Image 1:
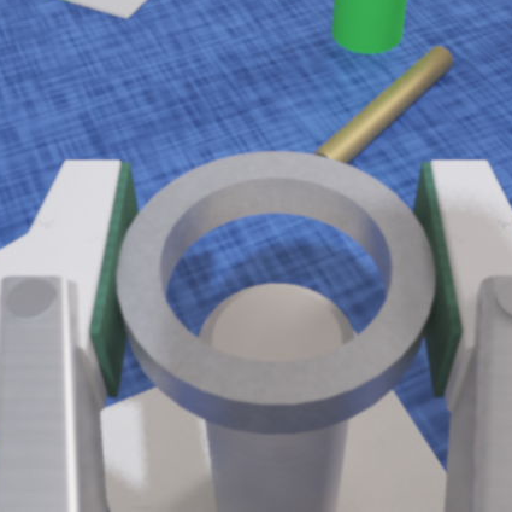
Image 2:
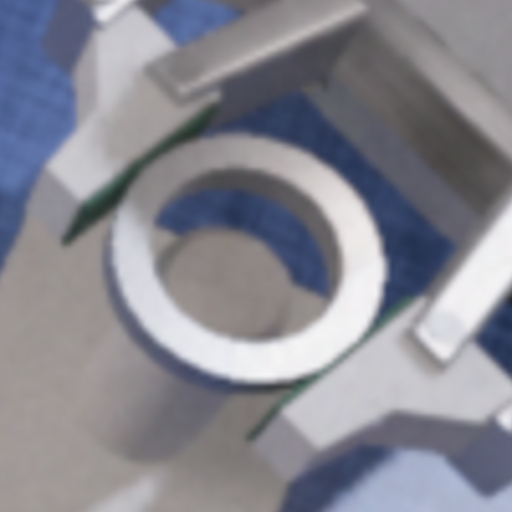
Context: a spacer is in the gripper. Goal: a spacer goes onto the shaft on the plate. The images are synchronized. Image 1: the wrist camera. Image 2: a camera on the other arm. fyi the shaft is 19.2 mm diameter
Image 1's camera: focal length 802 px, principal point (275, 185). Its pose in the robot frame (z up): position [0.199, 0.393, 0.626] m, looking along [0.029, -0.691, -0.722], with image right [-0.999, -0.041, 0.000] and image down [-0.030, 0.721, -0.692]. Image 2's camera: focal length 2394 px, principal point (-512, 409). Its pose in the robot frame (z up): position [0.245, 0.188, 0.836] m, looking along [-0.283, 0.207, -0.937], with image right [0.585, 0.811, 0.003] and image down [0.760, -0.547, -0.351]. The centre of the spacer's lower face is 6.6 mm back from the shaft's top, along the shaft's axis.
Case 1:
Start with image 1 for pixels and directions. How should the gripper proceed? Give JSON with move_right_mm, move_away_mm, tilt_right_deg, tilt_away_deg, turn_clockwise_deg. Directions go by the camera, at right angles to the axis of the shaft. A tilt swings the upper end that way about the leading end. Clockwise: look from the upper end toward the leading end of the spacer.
{"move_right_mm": 0.1, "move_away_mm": -1.5, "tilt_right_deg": 0, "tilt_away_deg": 0, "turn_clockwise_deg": 0}
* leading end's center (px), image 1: (275, 295)
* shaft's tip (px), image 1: (277, 339)
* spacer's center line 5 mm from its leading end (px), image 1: (275, 267)
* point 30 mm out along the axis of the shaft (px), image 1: (277, 154)
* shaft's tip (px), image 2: (225, 287)
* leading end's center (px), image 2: (232, 274)
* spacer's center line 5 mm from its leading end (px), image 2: (244, 258)
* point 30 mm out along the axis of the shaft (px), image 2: (298, 188)
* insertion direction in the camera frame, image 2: [0.00, 0.35, 0.94]
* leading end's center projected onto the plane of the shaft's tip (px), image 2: (218, 294)
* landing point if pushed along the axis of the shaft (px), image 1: (275, 328)
